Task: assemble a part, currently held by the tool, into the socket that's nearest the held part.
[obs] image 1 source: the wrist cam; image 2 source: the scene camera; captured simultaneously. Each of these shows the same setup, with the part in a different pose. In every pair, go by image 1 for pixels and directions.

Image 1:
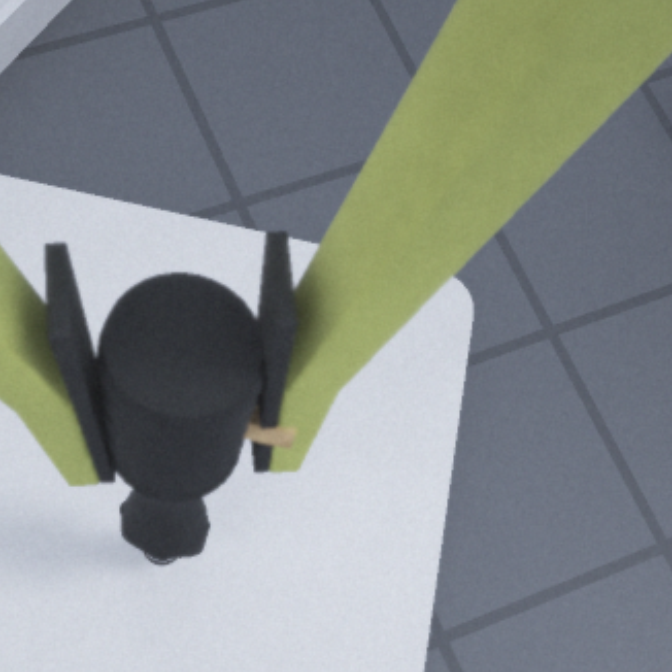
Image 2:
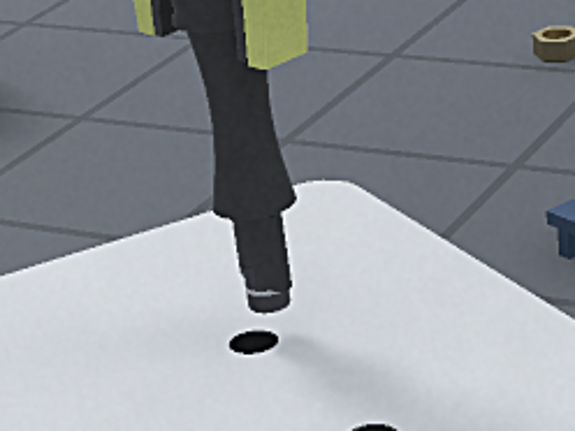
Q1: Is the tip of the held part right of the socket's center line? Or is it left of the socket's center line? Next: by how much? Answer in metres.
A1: left, 0.0008 m

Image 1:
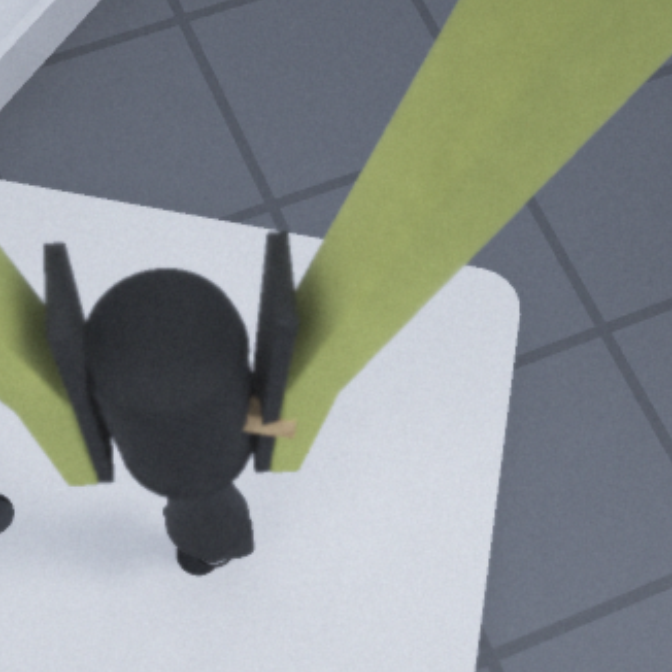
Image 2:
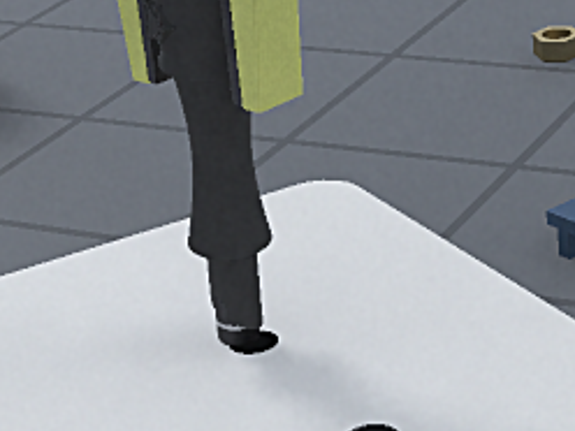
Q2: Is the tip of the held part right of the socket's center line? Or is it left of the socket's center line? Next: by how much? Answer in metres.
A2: right, 0.0031 m
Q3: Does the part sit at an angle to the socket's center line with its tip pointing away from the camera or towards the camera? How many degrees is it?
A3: towards, 1°

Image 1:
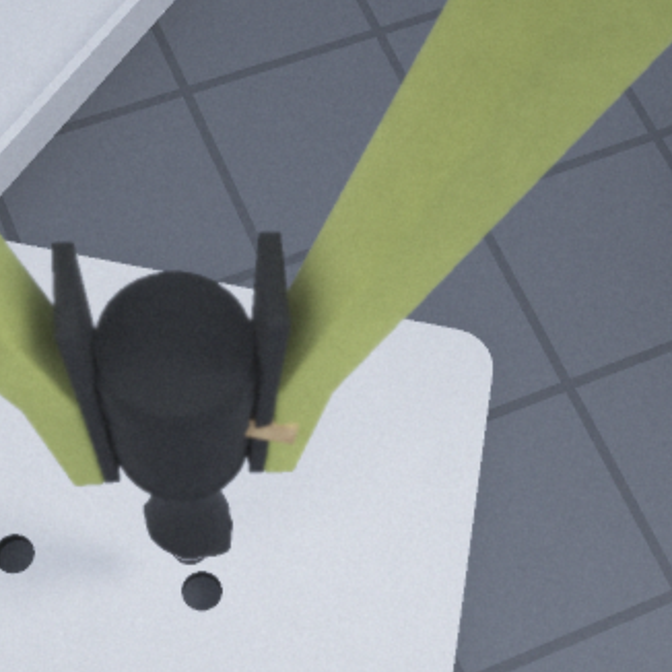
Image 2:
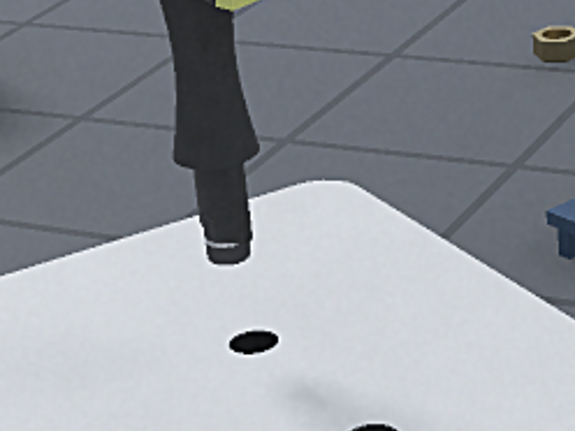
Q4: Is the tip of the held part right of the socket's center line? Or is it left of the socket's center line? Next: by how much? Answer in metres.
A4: left, 0.0021 m
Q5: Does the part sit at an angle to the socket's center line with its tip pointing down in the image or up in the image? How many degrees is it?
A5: 0°

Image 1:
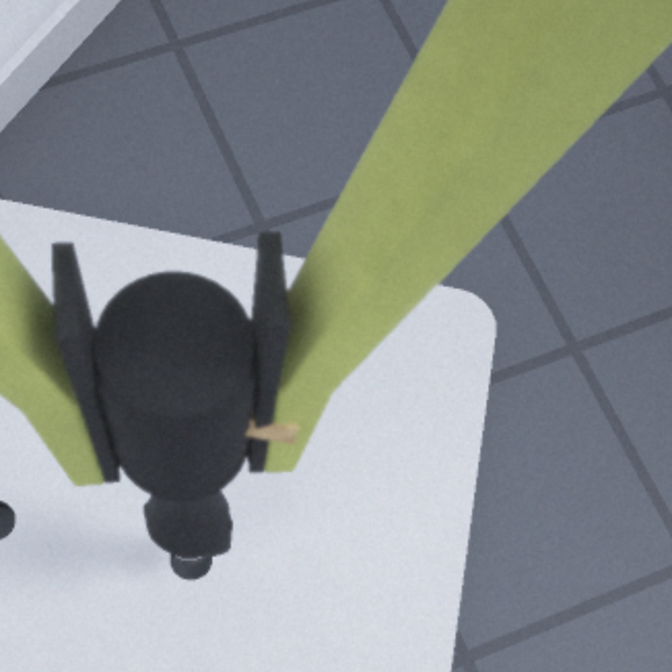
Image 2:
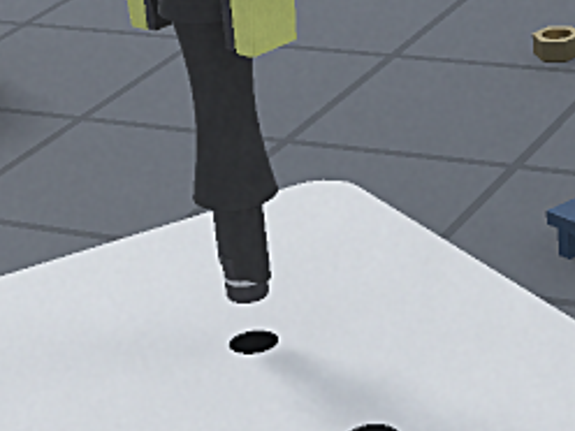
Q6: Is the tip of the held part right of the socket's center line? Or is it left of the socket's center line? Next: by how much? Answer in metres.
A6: 0.0000 m
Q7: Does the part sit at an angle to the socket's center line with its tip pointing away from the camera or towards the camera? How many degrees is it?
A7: 0°

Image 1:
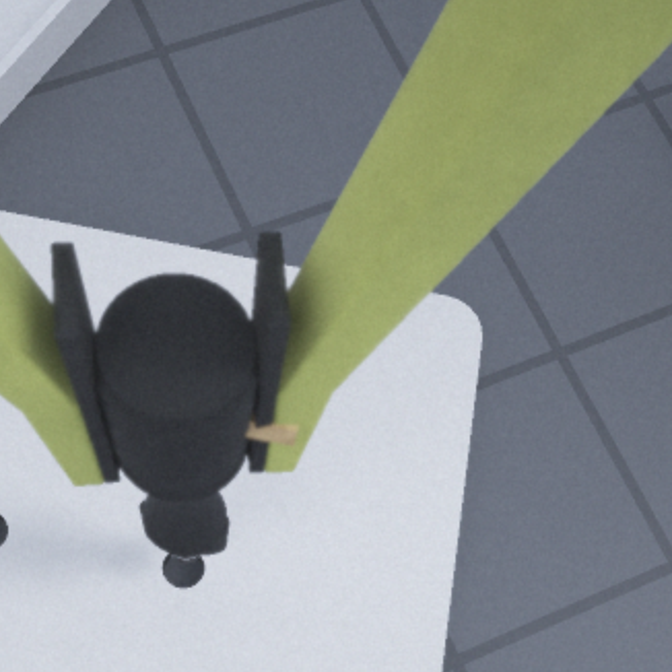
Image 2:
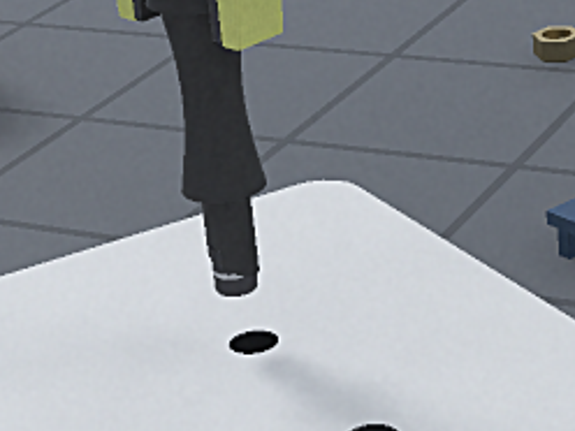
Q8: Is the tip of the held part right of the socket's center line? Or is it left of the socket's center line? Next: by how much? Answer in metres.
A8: right, 0.0006 m
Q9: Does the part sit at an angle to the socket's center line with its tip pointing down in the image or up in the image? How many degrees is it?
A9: 0°

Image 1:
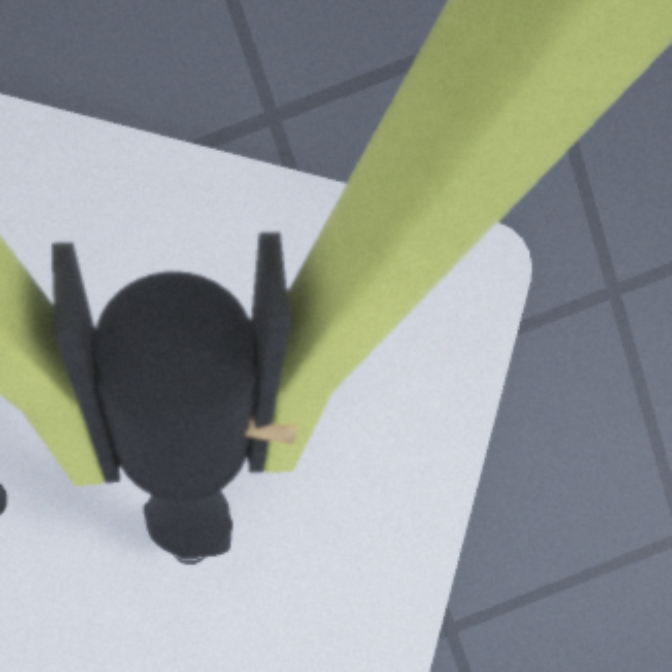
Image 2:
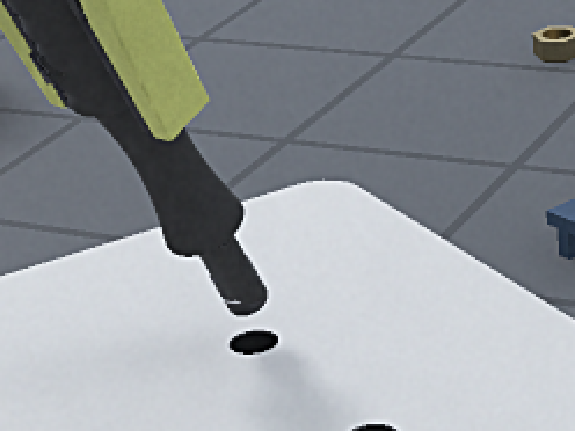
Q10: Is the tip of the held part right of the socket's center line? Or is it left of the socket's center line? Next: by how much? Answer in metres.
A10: right, 0.0001 m
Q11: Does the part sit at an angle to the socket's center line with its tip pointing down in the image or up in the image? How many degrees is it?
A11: down, 23°
